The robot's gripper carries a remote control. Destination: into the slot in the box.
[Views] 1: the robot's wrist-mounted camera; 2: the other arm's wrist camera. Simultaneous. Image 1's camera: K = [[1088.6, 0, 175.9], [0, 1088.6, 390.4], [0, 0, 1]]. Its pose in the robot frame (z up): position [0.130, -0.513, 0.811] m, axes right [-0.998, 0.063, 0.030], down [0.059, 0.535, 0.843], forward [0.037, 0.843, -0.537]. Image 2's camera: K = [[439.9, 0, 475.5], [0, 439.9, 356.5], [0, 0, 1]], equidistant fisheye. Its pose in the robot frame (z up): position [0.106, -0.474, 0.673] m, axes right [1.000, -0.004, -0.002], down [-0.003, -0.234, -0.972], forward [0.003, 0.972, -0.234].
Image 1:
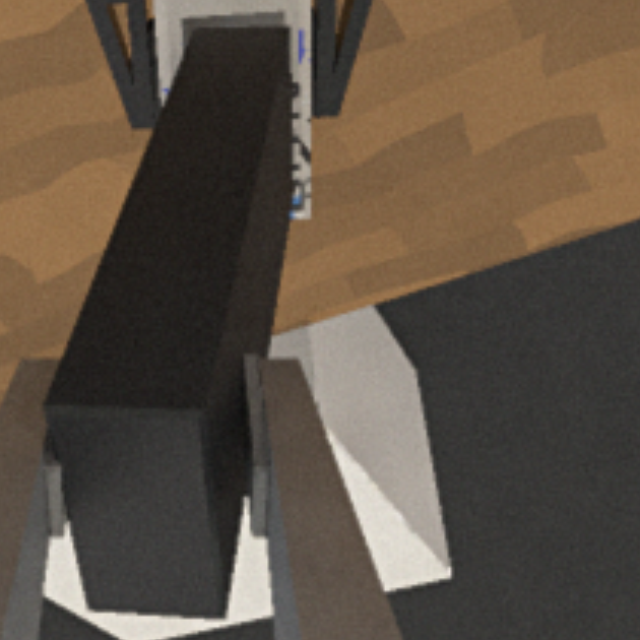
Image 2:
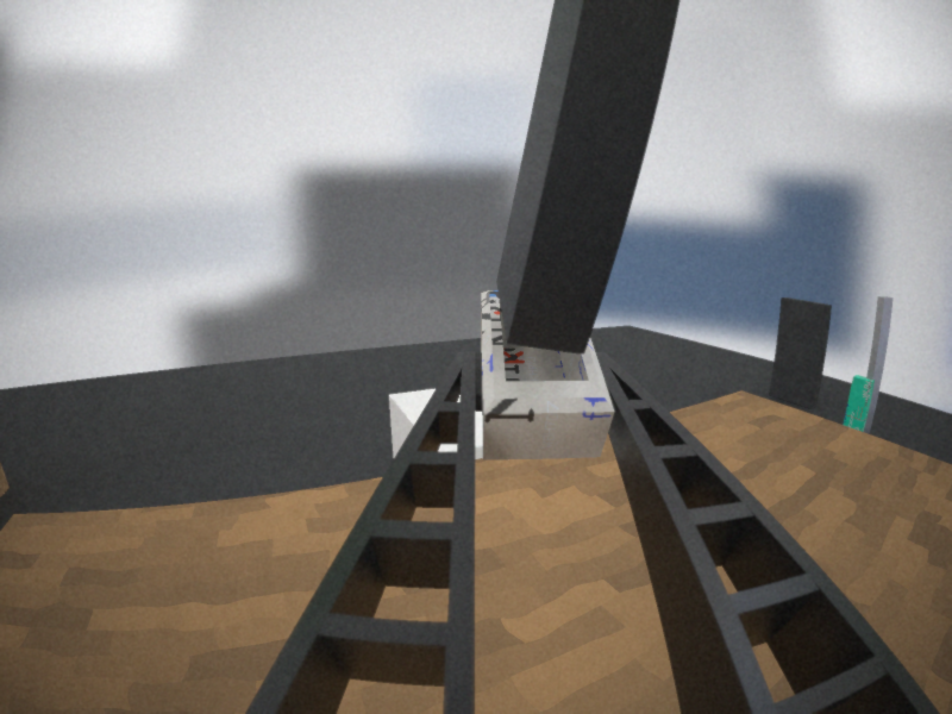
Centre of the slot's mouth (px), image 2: (539, 335)
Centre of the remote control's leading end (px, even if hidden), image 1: (246, 111)
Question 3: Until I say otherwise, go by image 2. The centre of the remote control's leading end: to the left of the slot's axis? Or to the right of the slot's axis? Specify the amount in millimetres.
Left, 1.6 mm
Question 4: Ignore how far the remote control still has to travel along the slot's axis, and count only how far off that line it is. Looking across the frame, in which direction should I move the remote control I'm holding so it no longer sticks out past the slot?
To the right.
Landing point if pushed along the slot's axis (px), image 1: (244, 100)
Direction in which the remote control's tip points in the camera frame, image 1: [0.16, -0.63, 0.76]
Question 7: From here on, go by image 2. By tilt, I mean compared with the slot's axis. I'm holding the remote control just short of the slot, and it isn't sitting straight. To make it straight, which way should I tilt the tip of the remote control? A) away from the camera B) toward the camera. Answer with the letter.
A
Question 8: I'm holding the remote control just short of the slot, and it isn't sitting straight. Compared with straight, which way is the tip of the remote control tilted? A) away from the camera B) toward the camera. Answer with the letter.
B
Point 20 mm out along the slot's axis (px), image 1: (240, 141)
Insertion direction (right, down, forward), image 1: [0.00, -0.53, 0.85]
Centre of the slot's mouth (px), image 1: (235, 106)
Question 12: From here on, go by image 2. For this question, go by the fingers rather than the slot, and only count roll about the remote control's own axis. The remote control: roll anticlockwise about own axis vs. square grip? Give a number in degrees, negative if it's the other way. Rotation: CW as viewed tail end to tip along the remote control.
5
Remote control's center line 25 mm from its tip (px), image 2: (559, 218)
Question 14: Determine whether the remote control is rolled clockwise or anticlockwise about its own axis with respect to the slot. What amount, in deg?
Anticlockwise, 1 degree
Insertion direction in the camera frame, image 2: [0.00, 0.78, 0.63]
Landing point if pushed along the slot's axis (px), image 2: (532, 338)
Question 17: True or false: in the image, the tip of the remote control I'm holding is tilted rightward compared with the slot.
False
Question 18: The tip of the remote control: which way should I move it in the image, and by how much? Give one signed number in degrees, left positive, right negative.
-8°
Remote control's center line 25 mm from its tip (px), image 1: (230, 175)
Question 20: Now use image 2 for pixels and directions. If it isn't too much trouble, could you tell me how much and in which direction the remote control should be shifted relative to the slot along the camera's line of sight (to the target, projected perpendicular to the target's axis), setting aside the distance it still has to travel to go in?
1.3 mm away from the camera
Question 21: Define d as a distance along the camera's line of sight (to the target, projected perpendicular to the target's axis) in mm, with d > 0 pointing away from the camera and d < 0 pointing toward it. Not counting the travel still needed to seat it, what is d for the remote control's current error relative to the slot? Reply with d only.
-1.3
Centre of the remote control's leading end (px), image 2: (534, 315)
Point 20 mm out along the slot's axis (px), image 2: (546, 266)
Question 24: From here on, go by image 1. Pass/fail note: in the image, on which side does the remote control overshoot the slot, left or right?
Right
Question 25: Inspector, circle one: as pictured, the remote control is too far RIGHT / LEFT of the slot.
Right
